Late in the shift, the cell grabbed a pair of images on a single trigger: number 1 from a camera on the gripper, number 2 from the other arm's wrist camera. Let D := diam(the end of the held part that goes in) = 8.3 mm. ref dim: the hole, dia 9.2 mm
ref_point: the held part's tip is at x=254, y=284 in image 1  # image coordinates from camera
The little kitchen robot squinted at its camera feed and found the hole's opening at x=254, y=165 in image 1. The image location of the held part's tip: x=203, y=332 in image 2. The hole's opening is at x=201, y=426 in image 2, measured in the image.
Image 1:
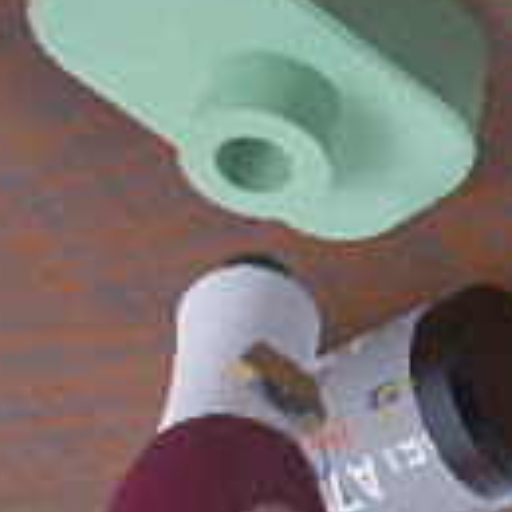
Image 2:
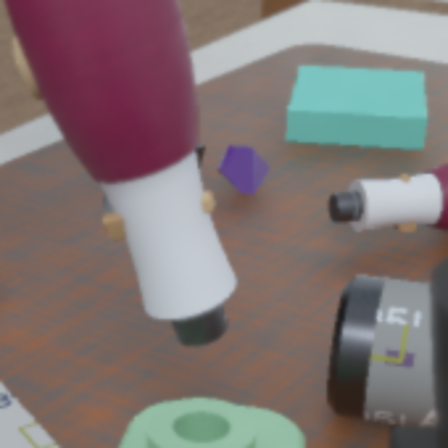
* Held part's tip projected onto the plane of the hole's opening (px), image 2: x=201, y=414
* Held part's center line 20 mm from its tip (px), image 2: x=164, y=217
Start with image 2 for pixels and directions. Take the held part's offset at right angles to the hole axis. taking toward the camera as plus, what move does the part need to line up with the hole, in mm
+3.7 mm
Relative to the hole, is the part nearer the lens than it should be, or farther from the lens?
Farther
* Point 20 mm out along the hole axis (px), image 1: x=212, y=307
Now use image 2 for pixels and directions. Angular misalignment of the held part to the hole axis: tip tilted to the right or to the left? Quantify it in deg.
18° right
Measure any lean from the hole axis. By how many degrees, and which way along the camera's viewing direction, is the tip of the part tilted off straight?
2° away from the camera
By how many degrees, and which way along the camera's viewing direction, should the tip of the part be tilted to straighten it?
2° toward the camera
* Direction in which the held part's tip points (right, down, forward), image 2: [0.29, 0.80, 0.52]
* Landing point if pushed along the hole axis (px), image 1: x=282, y=180
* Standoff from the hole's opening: 14.9 mm
